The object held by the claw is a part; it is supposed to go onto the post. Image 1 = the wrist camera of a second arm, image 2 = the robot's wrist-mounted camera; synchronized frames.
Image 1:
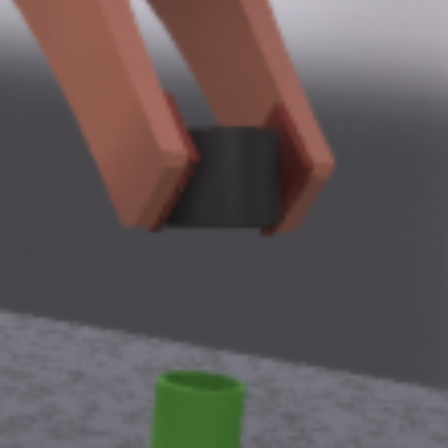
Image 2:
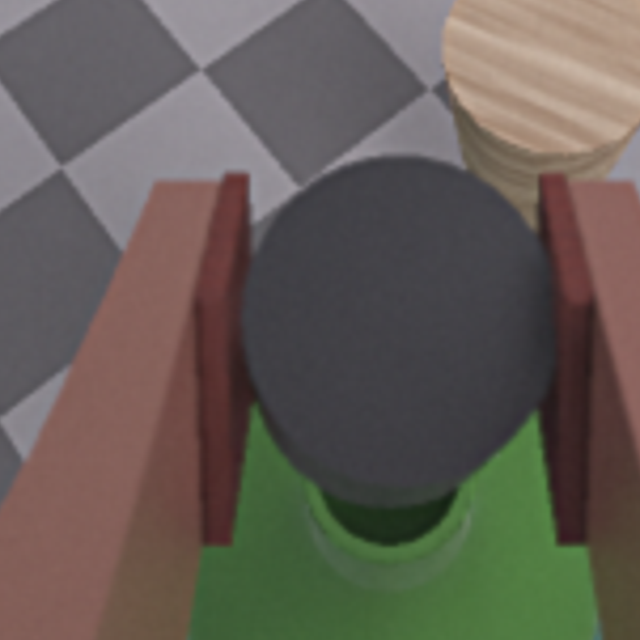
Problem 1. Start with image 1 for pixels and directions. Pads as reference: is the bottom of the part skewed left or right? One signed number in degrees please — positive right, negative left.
3
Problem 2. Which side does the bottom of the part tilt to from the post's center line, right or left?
Right
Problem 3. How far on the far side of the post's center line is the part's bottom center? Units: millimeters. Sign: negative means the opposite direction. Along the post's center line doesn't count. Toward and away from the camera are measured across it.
-1.1
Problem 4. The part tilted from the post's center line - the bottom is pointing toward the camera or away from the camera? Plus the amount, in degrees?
Toward, 5°
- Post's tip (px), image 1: (201, 380)
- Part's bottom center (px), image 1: (222, 226)
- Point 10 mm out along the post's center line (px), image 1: (207, 323)
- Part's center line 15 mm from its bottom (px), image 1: (221, 138)
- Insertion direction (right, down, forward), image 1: [-0.11, 0.99, 0.09]
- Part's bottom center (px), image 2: (387, 355)
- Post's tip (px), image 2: (389, 465)
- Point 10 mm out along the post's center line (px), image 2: (388, 435)
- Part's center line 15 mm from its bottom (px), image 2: (400, 315)
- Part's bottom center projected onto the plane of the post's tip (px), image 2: (388, 449)
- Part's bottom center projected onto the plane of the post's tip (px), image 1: (205, 382)
